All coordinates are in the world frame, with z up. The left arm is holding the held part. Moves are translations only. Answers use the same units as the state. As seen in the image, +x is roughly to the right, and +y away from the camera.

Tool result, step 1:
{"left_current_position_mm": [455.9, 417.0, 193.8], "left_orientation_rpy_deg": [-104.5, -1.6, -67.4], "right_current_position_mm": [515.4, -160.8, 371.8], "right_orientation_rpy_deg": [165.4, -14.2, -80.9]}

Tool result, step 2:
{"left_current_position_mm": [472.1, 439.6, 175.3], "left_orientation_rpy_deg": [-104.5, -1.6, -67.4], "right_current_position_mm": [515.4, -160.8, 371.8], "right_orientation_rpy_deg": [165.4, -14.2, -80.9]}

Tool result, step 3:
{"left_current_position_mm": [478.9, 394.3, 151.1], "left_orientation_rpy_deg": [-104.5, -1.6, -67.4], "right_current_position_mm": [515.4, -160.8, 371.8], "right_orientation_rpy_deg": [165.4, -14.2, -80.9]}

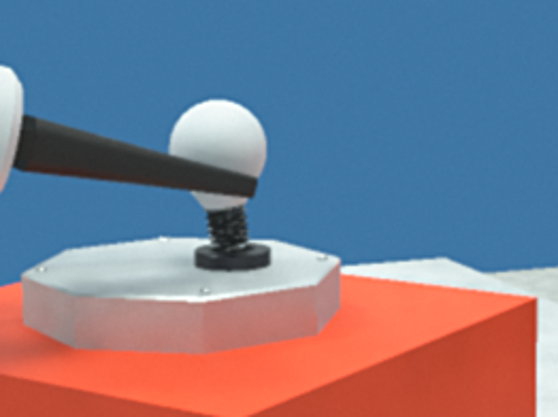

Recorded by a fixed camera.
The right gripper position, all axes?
[515.4, -160.8, 371.8]

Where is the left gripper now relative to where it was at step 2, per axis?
[6.8, -45.3, -24.2]

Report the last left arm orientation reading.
[-104.5, -1.6, -67.4]
